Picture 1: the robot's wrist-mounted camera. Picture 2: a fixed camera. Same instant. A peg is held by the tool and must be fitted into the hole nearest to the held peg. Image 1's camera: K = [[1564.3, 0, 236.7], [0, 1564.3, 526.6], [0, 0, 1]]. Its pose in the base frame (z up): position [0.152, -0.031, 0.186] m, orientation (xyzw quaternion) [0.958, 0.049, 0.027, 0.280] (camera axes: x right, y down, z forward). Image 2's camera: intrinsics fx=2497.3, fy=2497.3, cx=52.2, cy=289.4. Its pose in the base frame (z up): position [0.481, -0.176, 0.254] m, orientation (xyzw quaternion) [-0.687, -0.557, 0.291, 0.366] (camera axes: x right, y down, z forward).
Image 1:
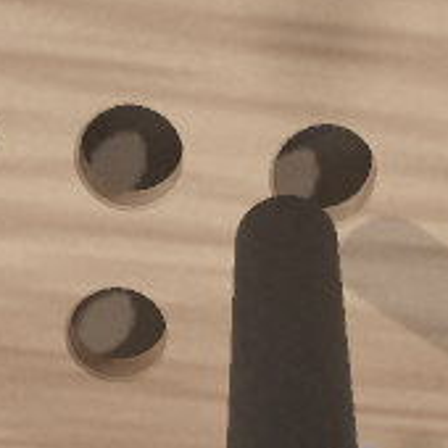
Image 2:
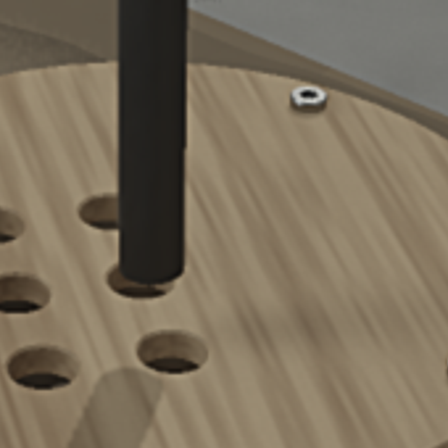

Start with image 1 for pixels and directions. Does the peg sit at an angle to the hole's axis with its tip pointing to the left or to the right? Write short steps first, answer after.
Tip at (286, 243)
30 mm back along its center line: (290, 383)
If it were straight, that would be at (304, 379)
The difference has a component of 14.8 px to the left
At about 11.72 px/mm, that's 14.8 / 11.72 = 1.3 mm
Its rear end leans asin(1.3 / 30) = 2° that way, so its tip points to the right
Answer: right

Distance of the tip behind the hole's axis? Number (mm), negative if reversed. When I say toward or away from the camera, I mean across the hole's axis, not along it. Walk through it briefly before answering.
Image 1: tip at (286, 243), hole at (324, 176)
Image 2: tip at (151, 267), hole at (172, 351)
Let g be the gap along the axis, d the offset away from image 1's camera, and s the offset to the right in image 1
s ≈ -5.2 mm
In image 1 it looks 5.7 mm out along the axis: 0.35 g + 0.94 d + 0.04 s = 5.7
In image 2 it looks 12.9 mm out along the axis: 0.81 g - 0.31 d - 0.49 s = 12.9
Solving: g = 13.3 mm, d = 1.3 mm
Answer: 1.3
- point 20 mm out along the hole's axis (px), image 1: (339, 248)
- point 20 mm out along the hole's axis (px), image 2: (177, 245)
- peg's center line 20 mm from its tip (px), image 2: (151, 155)
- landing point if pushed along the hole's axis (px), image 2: (149, 336)
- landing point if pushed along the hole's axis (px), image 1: (279, 196)

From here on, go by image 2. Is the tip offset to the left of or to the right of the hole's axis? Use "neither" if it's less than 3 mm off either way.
left
